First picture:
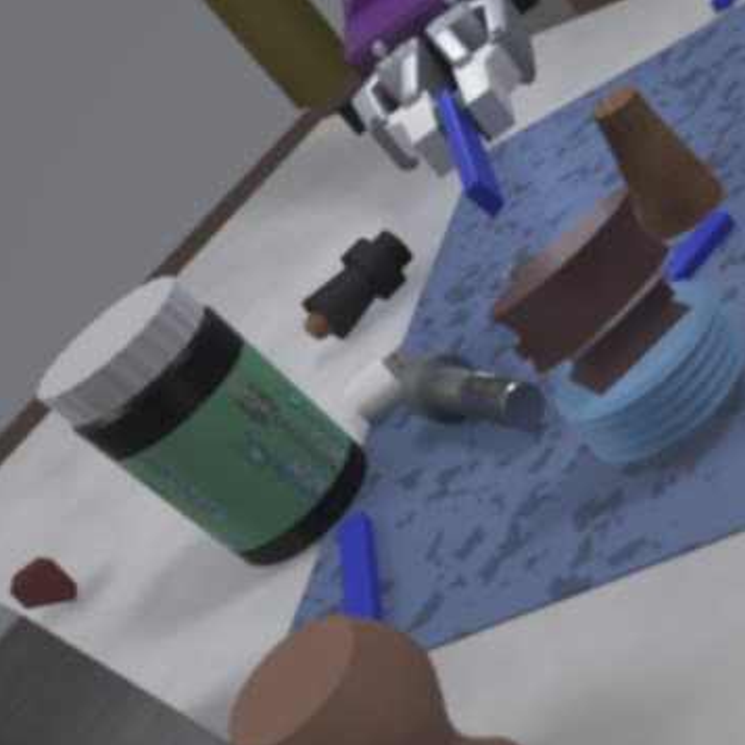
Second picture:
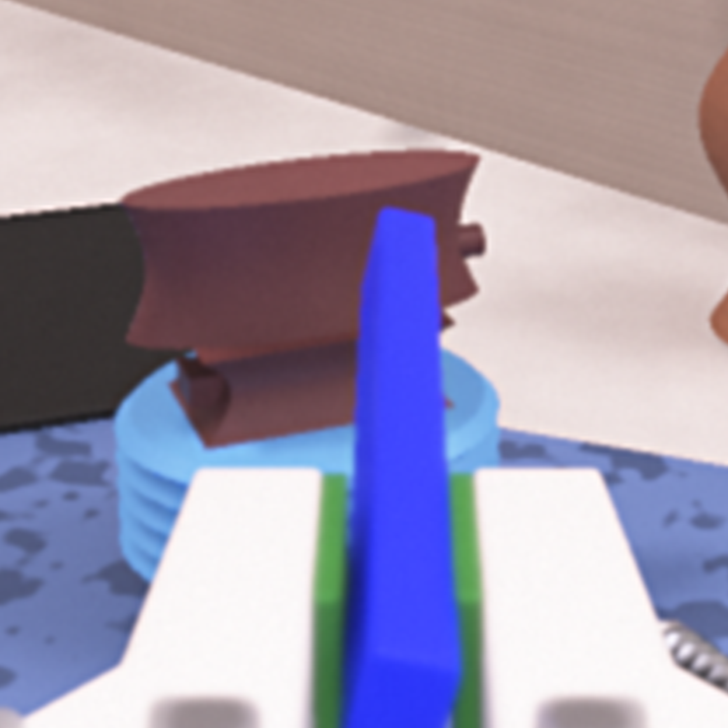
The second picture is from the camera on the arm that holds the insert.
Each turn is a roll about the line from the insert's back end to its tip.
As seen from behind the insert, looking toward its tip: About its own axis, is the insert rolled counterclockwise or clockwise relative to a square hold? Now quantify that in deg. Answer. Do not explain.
13° clockwise

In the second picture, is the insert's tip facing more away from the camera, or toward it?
away

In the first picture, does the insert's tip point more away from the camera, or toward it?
toward

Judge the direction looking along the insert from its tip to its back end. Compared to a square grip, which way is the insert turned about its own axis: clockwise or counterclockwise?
counterclockwise

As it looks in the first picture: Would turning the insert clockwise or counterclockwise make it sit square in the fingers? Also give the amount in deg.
13° clockwise
